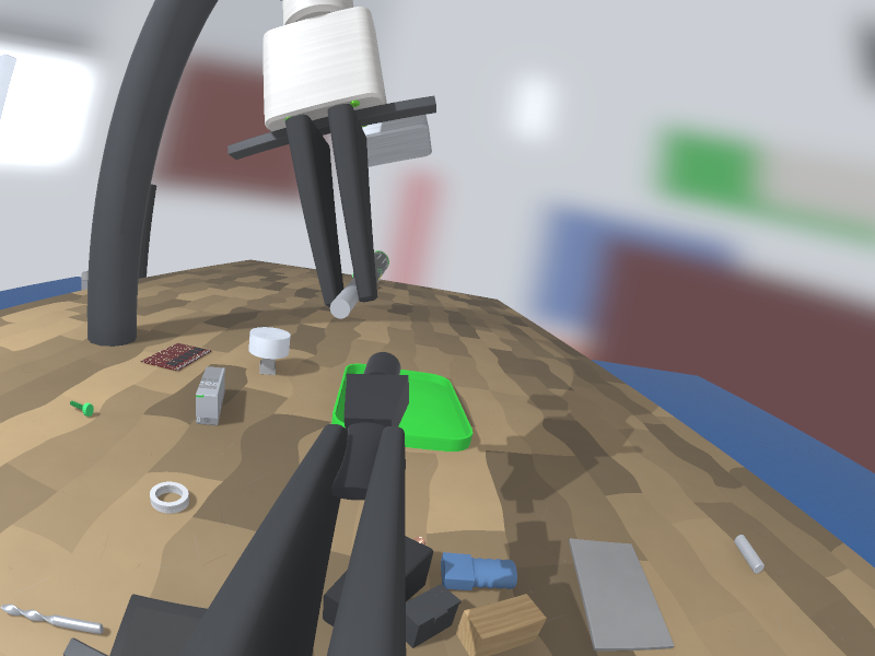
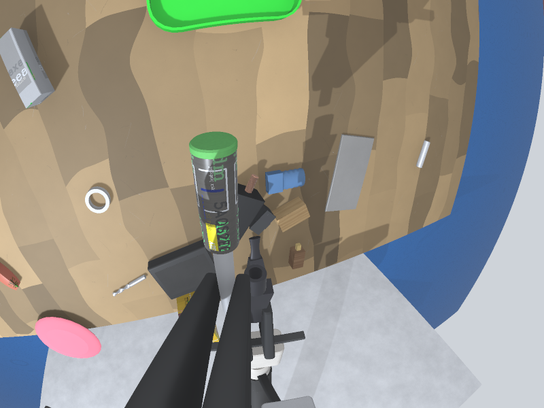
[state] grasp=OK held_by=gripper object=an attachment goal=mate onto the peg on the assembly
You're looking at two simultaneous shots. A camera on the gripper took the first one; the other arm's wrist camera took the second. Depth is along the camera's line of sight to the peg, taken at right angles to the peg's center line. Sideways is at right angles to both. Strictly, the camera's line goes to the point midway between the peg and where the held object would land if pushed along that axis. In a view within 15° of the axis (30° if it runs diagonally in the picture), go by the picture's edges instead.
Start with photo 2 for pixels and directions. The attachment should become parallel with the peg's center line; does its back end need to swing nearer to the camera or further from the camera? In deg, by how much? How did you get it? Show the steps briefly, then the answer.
Leading end at x=255, y=273
50 mm back along its center line: x=255, y=306
If it were straight, that would be at x=254, y=308
The difference has a component of 2.0 px further from the camera
At about 1.05 px/mm, that's 2.0 / 1.05 = 1.9 mm
Its back end leans asin(1.9 / 50) = 2° that way, so its leading end points nearer to the camera
Final answer: nearer, 2°
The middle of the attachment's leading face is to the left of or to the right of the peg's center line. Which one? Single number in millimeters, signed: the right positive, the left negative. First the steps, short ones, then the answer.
Leading end at x=255, y=273, peg at x=230, y=308
Gap along the axis ≈ 2.0 mm
Pushed straight on, it lands at x=255, y=271
Its miss has a component of 27.0 px to the right
Scale that way ≈ 1.61 px/mm
Offset = 27.0 / 1.61 = 16.8 mm
Final answer: 16.8
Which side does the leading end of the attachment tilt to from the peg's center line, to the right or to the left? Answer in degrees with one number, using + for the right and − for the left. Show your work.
Leading end at x=255, y=273
50 mm back along its center line: x=255, y=306
If it were straight, that would be at x=254, y=308
The difference has a component of 1.0 px to the right
At about 1.23 px/mm, that's 1.0 / 1.23 = 0.8 mm
Its back end leans asin(0.8 / 50) = 1° that way, so its leading end points to the left
Final answer: -1
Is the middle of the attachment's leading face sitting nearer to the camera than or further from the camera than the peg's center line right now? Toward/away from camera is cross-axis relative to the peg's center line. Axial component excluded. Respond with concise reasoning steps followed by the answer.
Photo 2: leading end at x=255, y=273, peg at x=230, y=308
Photo 1: leading end at x=383, y=366, peg at x=339, y=308
Let g be the gap along the axis, d the offset away from photo 2's camera, and s the offset to the right in photo 2
s ≈ 16.8 mm
In photo 2 it looks -21.2 mm out along the axis: 0.48 g - 0.87 d + 0.1 s = -21.2
In photo 1 it looks 8.2 mm out along the axis: 0.39 g + 0.66 d - 0.64 s = 8.2
Solving: g = 2.1 mm, d = 27.5 mm
Final answer: further
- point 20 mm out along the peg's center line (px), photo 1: x=327, y=324
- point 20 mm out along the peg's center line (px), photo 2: x=232, y=322
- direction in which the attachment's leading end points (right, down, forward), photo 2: [0.05, -0.76, -0.65]
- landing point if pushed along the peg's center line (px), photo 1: x=384, y=365
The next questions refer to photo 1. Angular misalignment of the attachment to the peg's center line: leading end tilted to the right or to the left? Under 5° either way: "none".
none
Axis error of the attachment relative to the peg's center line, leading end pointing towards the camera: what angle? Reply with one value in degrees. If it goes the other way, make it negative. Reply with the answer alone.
1
